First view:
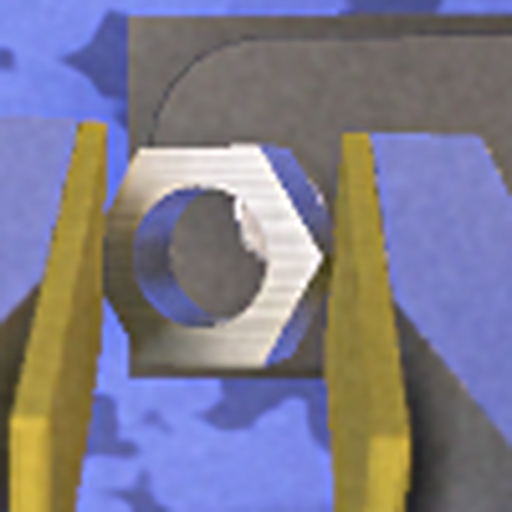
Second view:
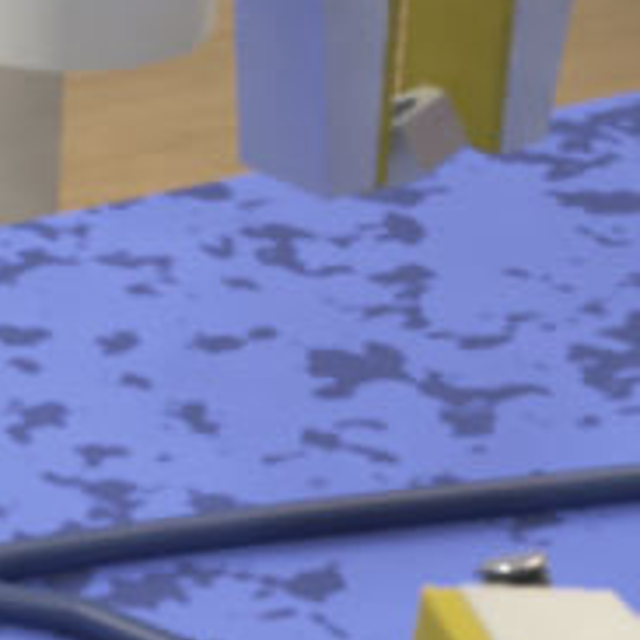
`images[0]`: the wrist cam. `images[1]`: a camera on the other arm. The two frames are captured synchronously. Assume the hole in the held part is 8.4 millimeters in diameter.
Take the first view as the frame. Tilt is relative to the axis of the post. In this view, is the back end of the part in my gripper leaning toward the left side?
Yes

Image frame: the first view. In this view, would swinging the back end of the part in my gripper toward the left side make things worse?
Yes

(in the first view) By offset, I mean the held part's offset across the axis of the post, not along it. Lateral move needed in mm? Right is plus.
4 mm
